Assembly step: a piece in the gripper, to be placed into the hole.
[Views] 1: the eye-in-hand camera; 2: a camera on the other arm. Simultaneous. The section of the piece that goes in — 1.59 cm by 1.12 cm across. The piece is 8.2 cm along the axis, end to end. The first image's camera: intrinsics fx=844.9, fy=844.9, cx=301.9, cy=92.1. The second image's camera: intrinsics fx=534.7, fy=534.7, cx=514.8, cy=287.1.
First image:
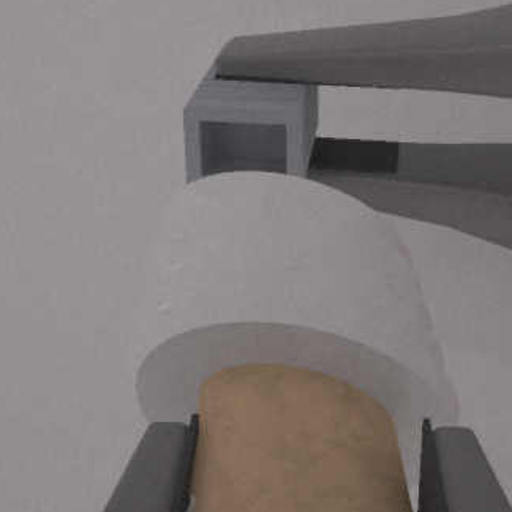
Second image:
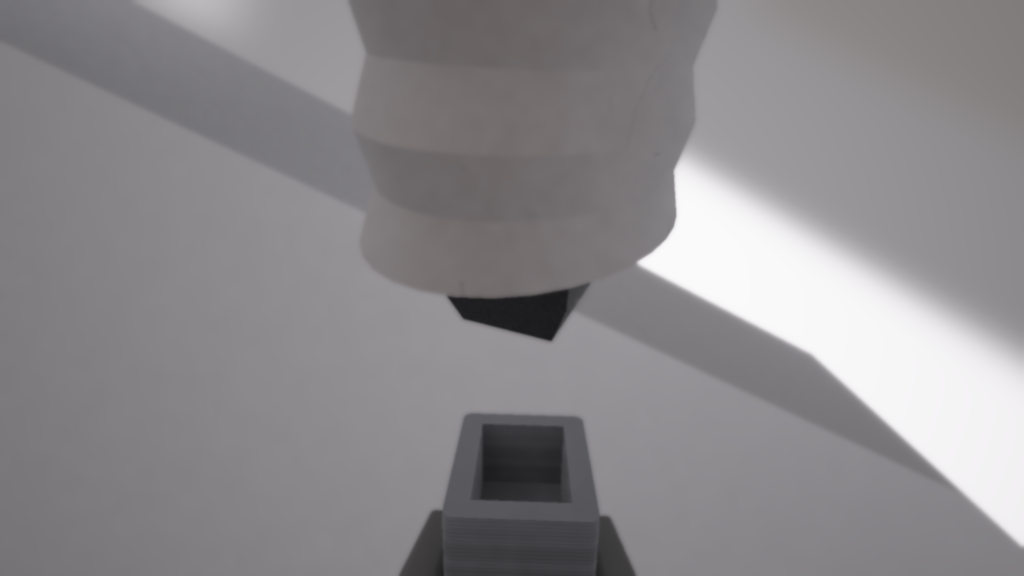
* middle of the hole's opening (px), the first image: [243, 151]
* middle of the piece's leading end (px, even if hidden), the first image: [286, 219]
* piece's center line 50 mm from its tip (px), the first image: [300, 449]
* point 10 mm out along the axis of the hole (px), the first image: [233, 175]
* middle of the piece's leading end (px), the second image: [530, 302]
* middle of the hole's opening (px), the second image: [522, 458]
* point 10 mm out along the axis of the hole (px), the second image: [524, 388]
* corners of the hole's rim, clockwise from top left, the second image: [482, 423], [563, 426], [572, 503], [470, 499]
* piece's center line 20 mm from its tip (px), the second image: [547, 75]
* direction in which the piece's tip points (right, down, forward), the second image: [-0.06, 0.90, 0.43]
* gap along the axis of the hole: 24.9 mm
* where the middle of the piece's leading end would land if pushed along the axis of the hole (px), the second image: [523, 522]
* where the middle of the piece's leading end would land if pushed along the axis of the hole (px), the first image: [304, 152]
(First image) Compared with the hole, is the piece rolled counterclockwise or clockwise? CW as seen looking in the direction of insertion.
clockwise
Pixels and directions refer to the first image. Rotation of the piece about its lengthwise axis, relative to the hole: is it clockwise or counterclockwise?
clockwise
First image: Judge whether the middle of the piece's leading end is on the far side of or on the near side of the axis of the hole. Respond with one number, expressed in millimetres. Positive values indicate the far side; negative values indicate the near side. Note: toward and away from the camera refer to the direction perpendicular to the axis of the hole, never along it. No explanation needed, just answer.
-3.8
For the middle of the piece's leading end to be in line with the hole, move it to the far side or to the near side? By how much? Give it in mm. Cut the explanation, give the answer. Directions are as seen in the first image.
far side, 3.8 mm
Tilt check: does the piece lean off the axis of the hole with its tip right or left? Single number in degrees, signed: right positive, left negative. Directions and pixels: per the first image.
-8
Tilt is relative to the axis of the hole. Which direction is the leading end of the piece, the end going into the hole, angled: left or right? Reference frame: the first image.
left
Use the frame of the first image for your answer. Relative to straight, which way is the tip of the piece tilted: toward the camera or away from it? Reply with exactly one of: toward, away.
away
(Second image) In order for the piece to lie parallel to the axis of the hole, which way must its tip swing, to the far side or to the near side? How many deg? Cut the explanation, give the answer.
near side, 9°
